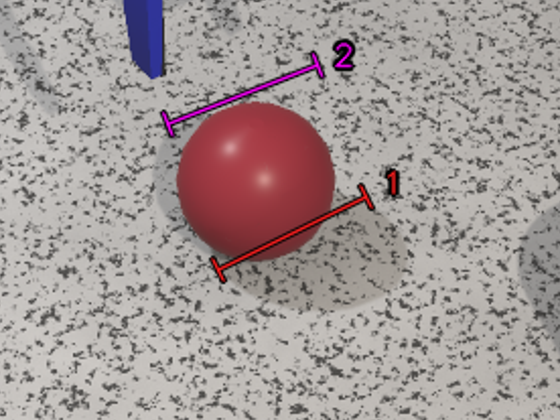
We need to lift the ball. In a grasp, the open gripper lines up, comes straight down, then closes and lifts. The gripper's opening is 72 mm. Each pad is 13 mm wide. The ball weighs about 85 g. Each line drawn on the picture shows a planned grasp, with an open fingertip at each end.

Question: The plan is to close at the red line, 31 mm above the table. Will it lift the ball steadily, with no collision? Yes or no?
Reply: No
